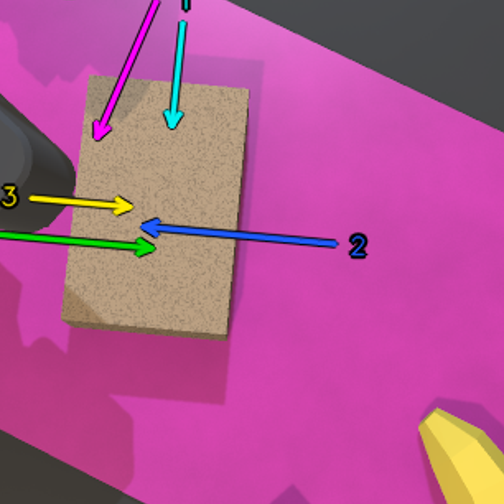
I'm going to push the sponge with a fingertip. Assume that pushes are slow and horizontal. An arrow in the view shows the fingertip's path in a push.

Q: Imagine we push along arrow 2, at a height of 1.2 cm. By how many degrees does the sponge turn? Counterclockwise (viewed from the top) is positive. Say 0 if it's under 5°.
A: -17
